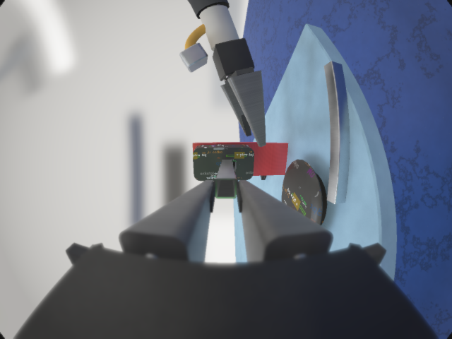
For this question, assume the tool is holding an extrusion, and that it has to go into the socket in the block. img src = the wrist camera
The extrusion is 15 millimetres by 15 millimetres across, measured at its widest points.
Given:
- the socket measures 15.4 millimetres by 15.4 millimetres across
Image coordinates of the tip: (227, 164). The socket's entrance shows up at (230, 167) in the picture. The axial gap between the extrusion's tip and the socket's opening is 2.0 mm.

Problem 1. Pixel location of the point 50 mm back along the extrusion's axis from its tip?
(226, 169)

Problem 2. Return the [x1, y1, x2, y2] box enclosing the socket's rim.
[225, 162, 235, 171]

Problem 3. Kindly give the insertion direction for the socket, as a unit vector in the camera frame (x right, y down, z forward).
[-0.07, -0.32, 0.94]

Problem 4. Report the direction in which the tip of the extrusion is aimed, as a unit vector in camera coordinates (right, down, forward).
[0.01, -0.15, 0.99]

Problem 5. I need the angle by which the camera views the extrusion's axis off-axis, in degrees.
7°

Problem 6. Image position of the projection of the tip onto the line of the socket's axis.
(230, 167)

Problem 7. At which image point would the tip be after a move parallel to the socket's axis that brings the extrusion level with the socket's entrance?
(227, 164)

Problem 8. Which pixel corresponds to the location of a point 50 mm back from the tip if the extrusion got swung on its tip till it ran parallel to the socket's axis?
(230, 176)

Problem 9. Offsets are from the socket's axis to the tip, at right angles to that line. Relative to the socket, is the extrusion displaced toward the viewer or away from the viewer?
Toward the viewer

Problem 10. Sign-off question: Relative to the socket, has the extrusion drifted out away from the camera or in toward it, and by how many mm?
In toward the camera, 6 mm

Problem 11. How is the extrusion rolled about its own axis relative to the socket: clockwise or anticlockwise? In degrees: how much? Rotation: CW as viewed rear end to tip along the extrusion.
0°

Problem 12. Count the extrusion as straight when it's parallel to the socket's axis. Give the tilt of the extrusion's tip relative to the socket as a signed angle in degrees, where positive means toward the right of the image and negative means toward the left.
+2°

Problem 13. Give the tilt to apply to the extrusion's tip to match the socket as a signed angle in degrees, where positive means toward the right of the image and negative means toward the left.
-2°

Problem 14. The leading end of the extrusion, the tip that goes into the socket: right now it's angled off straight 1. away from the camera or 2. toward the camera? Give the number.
1

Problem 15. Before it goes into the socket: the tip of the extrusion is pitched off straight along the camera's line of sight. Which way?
Away from the lens

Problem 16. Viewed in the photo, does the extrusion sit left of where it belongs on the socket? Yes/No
Yes

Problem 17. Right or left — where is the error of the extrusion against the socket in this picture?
Left
